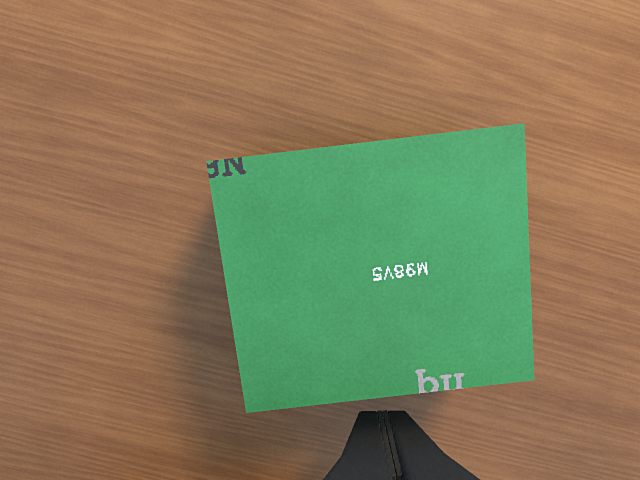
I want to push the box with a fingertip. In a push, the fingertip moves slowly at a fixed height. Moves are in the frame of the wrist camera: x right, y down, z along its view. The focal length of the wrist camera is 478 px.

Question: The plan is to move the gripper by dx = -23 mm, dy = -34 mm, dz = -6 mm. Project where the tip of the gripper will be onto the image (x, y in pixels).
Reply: [313, 317]

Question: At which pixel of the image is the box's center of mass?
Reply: [368, 257]

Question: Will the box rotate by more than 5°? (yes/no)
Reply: yes
